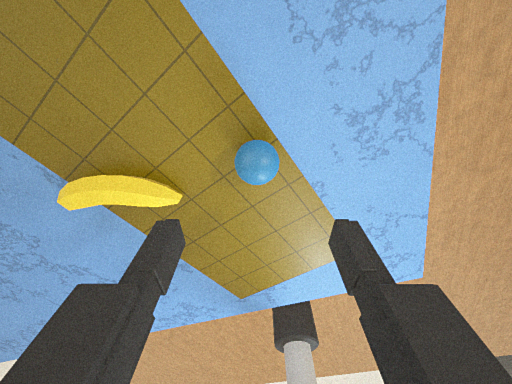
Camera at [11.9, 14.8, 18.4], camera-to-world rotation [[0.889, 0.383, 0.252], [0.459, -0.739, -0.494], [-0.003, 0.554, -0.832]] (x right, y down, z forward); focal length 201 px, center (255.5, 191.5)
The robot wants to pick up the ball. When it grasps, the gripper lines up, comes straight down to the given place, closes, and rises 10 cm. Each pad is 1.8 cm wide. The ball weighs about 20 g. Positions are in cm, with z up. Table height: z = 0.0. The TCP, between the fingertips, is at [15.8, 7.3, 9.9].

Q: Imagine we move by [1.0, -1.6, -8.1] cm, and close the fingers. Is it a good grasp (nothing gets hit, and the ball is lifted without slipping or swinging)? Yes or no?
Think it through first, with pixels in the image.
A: Open fingertips: [213, 186] and [302, 186]
Their height above the table: 1.8 cm
Way in: clear.
The fingers overlap it by 1.1 cm from their tips.
They only catch its edge, so the first finger pushes it aside.
Answer: No

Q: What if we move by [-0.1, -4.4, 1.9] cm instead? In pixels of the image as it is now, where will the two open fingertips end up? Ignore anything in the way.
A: [152, 299] and [293, 299]

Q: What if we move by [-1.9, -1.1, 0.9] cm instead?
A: [139, 243] and [296, 243]

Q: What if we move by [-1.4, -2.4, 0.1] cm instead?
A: [150, 250] and [288, 250]

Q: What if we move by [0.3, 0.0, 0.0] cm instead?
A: [187, 233] and [334, 233]

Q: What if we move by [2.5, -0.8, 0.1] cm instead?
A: [216, 253] and [354, 254]

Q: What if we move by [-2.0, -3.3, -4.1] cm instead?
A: [162, 212] and [269, 212]

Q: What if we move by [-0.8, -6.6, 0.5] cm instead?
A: [144, 290] and [265, 290]

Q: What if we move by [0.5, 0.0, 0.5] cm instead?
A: [189, 240] and [340, 240]
